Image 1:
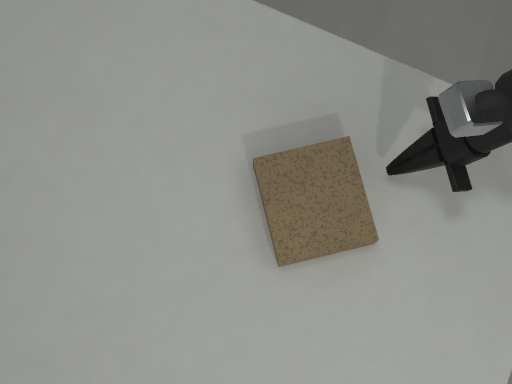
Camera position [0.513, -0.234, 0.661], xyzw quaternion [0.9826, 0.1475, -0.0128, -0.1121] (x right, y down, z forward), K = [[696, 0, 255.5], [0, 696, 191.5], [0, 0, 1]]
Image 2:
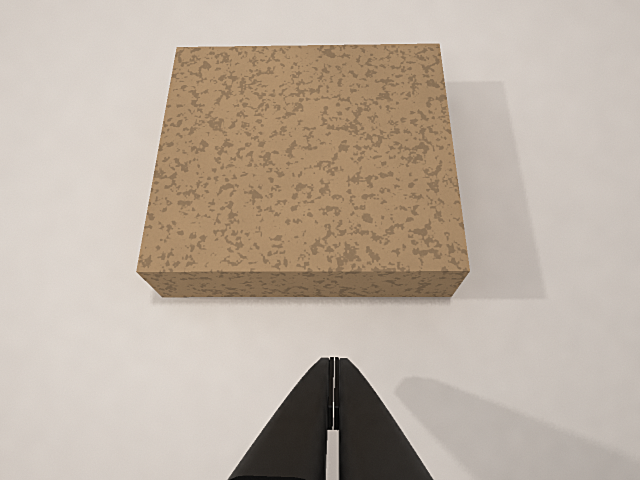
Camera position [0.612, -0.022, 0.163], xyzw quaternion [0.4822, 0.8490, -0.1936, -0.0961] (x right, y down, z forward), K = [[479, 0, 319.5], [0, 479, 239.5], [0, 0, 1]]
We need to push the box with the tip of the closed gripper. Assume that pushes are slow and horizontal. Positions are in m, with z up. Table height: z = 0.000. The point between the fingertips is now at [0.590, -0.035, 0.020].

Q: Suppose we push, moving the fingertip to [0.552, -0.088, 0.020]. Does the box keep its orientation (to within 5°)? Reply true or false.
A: false

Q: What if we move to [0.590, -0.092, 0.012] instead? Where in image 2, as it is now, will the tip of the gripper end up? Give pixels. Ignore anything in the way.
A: [188, 282]

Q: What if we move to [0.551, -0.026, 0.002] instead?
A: [411, 293]

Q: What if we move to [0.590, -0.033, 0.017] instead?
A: [340, 372]
